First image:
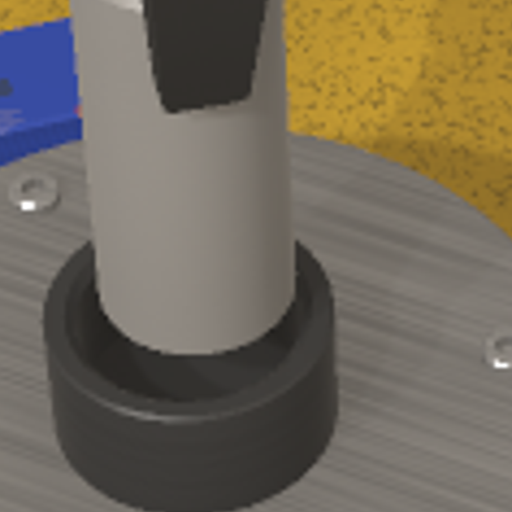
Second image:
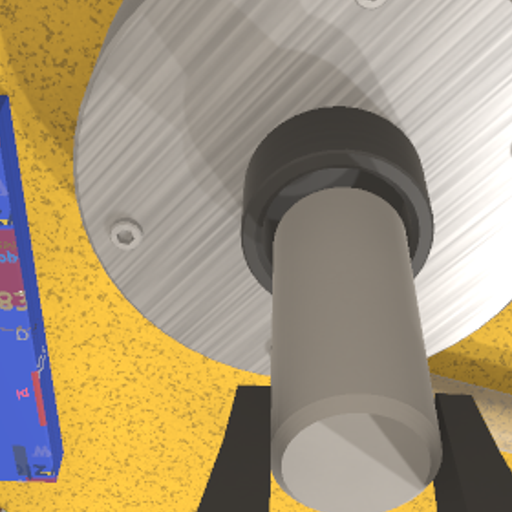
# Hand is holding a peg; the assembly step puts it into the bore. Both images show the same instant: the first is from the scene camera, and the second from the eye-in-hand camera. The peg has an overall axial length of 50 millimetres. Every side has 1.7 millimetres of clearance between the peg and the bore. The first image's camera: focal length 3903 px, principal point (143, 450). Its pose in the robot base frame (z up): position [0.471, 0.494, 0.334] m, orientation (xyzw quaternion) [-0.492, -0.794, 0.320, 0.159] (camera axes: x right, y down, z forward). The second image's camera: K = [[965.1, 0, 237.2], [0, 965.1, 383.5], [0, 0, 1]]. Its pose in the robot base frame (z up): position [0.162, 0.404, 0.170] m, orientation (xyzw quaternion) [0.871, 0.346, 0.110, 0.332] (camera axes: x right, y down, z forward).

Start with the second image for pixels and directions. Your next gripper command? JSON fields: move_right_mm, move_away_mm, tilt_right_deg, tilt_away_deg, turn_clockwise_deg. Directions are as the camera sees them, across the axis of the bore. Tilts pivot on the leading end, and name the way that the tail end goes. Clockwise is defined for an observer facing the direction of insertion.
{"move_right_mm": -0.4, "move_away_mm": 1.1, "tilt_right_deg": 0, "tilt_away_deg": 0, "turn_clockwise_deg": 0}
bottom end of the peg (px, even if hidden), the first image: (198, 292)
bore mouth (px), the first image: (188, 309)
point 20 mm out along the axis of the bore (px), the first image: (177, 172)
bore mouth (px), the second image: (336, 238)
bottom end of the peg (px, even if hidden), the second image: (339, 240)
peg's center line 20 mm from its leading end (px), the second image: (344, 317)
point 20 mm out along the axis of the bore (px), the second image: (342, 313)
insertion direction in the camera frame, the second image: [0.04, -0.65, 0.75]
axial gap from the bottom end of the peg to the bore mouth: 2.4 mm
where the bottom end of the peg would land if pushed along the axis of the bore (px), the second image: (338, 232)
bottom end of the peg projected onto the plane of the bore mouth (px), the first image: (199, 308)
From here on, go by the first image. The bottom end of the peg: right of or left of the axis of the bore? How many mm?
1.2 mm right
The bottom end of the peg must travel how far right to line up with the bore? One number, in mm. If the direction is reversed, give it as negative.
-1.2
